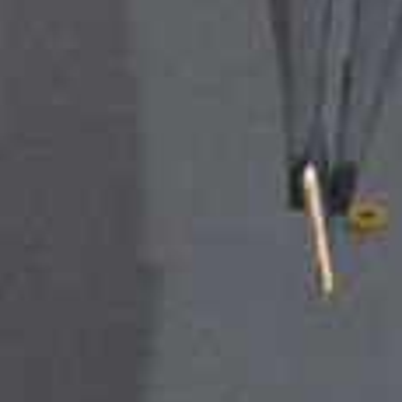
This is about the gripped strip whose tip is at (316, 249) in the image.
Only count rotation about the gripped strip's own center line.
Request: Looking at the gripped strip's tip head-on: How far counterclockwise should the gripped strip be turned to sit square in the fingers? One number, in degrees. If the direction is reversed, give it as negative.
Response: -14

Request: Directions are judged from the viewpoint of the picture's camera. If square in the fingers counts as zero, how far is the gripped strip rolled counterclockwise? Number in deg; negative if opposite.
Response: 14

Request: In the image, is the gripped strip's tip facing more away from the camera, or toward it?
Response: toward

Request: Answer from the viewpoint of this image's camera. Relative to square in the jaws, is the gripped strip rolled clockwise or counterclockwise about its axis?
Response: counterclockwise
